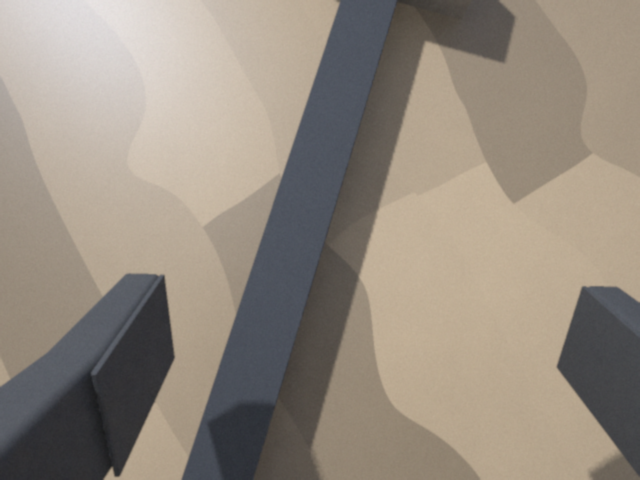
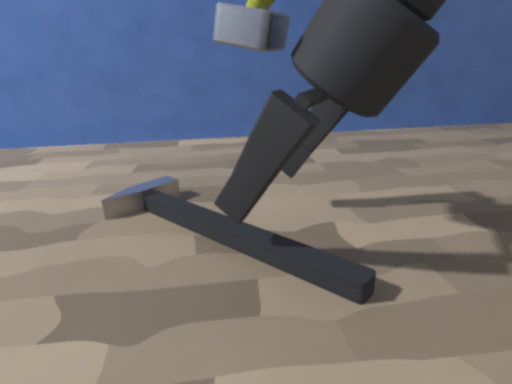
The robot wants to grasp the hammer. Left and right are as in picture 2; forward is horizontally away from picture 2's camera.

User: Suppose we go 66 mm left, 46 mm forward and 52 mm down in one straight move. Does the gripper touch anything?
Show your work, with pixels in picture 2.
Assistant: Path of the gripper's tip: (260, 187) to (194, 221)
Height above the table: 42 mm to -10 mm
After 65 mm, a finger hits the table at (246, 200).
Answer: Yes.
